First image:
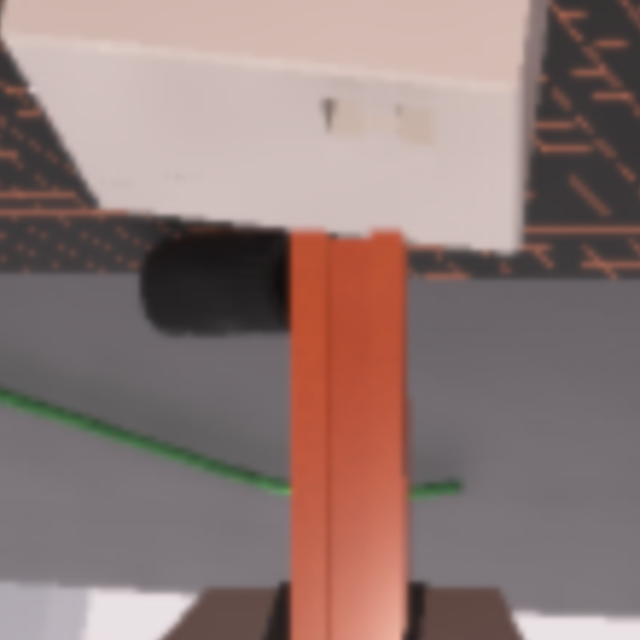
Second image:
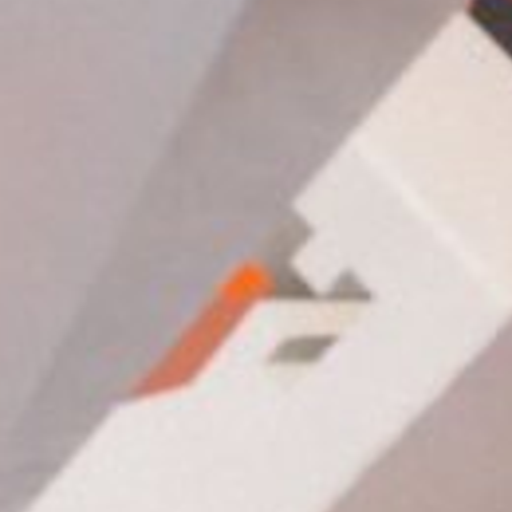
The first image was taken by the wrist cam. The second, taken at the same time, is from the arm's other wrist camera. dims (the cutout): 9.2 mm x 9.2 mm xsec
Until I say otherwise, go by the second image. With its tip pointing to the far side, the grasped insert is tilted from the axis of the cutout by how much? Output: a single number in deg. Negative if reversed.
2

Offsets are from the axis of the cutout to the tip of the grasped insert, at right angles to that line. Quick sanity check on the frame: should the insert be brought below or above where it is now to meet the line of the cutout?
Below

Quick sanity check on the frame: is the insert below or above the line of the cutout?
Above

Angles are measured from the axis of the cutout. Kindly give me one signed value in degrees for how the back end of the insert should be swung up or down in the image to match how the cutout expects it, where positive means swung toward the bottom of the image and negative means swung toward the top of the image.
-8°

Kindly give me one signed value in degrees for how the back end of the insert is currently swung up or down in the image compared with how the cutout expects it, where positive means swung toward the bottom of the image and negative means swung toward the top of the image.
+8°

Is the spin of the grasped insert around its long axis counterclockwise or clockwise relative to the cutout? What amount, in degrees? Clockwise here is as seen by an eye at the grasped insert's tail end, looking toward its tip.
0 degrees
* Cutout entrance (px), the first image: (379,122)
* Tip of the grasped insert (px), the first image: (351,242)
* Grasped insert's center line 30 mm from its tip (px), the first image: (351,608)
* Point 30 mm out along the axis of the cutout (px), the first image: (330,473)
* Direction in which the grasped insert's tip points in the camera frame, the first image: [-0.01, -0.97, 0.24]
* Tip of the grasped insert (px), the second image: (184,287)
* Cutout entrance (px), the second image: (287,299)
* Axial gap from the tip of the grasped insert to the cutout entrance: 10.7 mm
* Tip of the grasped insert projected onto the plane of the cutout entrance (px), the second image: (280,289)
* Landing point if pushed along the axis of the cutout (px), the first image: (368,121)

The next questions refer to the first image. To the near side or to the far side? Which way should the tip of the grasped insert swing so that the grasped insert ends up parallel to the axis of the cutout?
Far side

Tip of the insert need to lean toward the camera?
No

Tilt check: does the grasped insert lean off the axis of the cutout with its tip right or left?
Left

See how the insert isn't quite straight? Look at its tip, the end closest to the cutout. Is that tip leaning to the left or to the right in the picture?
Left
